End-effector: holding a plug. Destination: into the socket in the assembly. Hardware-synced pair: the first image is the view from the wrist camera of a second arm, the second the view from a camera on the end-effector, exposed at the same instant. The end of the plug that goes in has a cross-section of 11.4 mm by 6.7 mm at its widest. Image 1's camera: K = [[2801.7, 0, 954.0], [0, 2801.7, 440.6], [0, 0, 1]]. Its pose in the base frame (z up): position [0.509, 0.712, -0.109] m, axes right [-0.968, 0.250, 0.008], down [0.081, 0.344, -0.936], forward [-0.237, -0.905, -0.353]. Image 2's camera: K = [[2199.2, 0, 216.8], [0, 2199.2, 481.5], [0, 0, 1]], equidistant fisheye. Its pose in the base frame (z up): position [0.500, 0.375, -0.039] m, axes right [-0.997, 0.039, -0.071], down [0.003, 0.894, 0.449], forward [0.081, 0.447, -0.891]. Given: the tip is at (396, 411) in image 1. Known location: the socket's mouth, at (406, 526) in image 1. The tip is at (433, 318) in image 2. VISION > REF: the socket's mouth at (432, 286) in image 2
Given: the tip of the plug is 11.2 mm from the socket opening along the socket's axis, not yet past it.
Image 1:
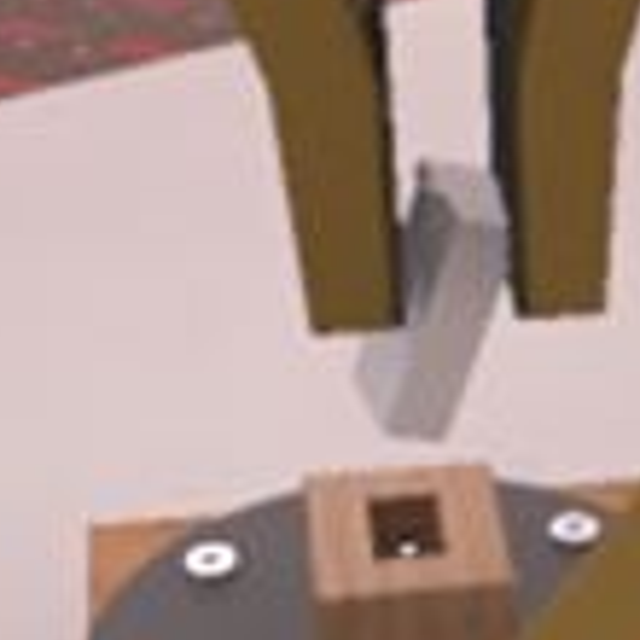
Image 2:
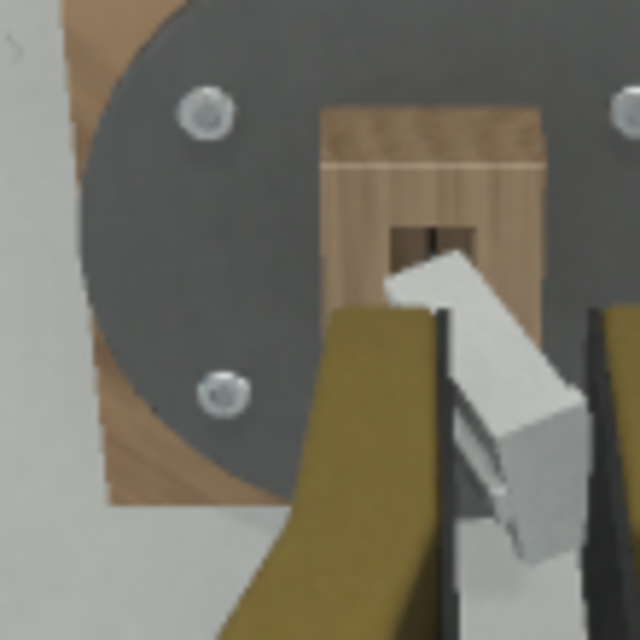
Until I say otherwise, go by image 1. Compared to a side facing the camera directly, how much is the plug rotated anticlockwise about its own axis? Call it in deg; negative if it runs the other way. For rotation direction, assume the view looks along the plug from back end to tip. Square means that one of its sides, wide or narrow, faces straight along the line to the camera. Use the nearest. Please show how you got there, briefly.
Across its tip, its midline runs from (365, 407) to (427, 415)
Square to the camera, that would run from (364, 400) to (429, 422)
So it's rolled about 26° anticlockwise
=> 26
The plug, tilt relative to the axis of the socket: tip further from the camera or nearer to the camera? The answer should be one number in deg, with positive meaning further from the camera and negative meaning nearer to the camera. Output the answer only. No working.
-2
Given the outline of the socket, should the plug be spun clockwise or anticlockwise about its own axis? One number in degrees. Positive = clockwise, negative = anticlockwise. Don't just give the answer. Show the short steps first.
Across its tip, its midline runs from (365, 407) to (427, 415)
Matched to the socket, that would run from (364, 403) to (429, 418)
So it's rolled about 13° anticlockwise
=> 13
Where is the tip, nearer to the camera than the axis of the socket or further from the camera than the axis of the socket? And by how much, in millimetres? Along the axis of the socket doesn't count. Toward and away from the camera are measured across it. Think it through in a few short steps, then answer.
Image 1: tip at (396, 411), socket at (406, 526)
Image 2: tip at (433, 318), socket at (432, 286)
Let g be the gap along the axis, d the offset away from image 1's camera, and s the offset to the right in image 1
s ≈ -0.3 mm
In image 1 it looks 11.5 mm out along the axis: 0.85 g + 0.53 d = 11.5
In image 2 it looks 2.7 mm out along the axis: 0.52 g - 0.85 d + 0.07 s = 2.7
Solving: g = 11.2 mm, d = 3.7 mm
=> 3.7 mm further
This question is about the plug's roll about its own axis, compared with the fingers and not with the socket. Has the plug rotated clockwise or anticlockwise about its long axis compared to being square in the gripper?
anticlockwise
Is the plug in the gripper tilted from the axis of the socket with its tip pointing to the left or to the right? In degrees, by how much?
20° left
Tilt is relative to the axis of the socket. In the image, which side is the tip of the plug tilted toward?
Left
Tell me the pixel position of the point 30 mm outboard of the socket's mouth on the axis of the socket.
(391, 259)
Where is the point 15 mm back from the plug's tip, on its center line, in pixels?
(442, 281)
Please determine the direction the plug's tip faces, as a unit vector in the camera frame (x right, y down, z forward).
[-0.38, 0.84, 0.38]
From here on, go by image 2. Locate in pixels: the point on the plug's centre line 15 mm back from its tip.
(504, 415)
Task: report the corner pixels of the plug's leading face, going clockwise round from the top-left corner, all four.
(381, 277), (457, 247), (484, 357), (410, 387)
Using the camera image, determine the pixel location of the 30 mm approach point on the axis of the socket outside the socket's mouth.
(439, 493)
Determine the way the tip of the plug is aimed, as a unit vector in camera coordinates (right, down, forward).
[-0.28, -0.55, 0.79]
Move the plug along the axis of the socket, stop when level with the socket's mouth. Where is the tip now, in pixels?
(431, 248)
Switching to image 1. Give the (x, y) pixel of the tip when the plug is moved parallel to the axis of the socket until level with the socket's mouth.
(402, 506)
